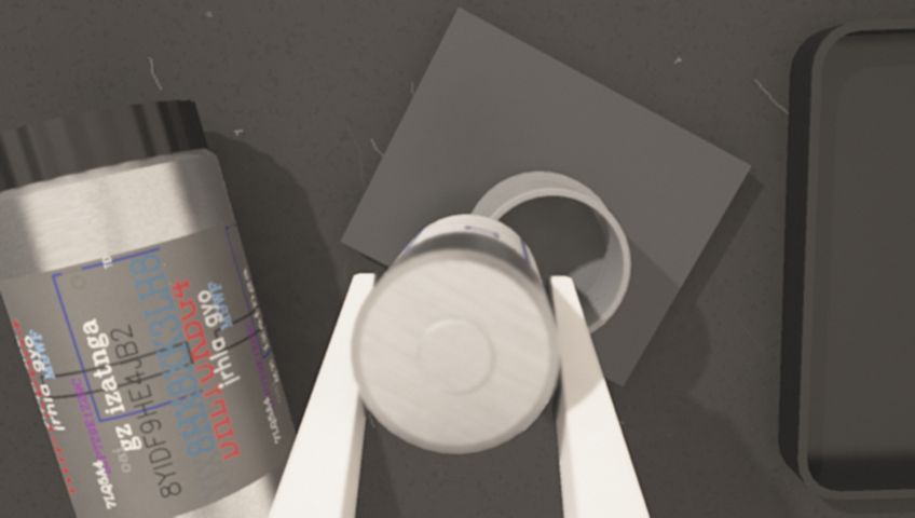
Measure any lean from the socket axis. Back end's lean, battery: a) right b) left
b
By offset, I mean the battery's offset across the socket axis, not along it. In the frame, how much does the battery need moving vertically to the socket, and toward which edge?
4 mm, toward the top edge
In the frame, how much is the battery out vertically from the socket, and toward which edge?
4 mm, toward the bottom edge
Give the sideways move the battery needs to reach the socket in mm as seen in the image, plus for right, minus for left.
+19 mm
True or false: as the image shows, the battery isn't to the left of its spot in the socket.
False
